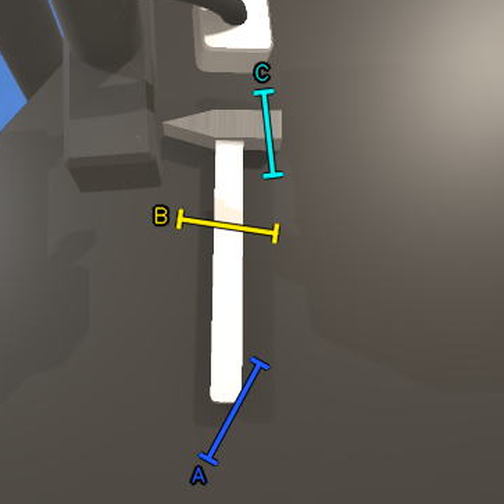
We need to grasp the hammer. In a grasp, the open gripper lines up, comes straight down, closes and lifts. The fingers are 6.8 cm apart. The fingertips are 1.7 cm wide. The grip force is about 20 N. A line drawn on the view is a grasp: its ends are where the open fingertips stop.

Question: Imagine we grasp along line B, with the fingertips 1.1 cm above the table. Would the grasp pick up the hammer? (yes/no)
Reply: yes
